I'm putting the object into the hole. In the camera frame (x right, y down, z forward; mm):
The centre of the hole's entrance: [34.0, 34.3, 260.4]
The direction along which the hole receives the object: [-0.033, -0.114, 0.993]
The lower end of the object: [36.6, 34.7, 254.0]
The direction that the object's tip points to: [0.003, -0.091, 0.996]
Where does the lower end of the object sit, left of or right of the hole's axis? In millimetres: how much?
2.4 mm right

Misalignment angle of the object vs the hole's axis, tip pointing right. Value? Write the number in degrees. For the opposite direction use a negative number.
2

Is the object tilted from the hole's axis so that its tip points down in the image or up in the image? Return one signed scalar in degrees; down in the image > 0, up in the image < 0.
1
